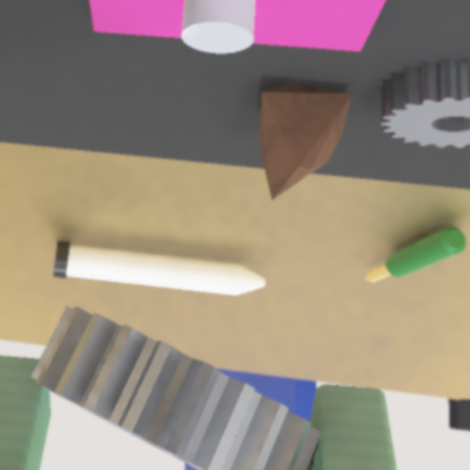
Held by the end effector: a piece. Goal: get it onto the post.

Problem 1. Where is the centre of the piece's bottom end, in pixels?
(190, 371)
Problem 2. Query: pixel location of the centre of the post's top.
(217, 38)
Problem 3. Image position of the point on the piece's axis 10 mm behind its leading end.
(159, 440)
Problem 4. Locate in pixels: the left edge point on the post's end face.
(181, 35)
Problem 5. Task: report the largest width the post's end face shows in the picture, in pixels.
71 px
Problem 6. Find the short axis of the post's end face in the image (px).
31 px
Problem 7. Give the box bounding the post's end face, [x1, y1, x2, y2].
[181, 21, 253, 53]
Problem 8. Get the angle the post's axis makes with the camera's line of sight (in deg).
64 degrees
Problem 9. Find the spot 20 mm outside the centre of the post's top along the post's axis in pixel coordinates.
(209, 157)
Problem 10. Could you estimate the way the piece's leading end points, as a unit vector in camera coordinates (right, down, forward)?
[0.44, -0.84, 0.31]
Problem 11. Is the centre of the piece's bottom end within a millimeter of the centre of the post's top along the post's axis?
no
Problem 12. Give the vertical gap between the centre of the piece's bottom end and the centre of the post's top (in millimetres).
51.1 mm
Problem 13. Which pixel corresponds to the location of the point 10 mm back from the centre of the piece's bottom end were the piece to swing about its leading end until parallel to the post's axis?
(185, 448)
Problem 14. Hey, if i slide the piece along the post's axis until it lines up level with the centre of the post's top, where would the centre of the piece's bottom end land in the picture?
(213, 40)
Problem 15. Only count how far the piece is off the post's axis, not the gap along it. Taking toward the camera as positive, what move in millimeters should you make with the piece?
1.0 mm
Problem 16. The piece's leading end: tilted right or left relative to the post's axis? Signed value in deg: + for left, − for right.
-21
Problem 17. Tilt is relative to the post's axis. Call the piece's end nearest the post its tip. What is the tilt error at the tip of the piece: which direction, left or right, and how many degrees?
Right, 21°
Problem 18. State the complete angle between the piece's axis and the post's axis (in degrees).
21 degrees
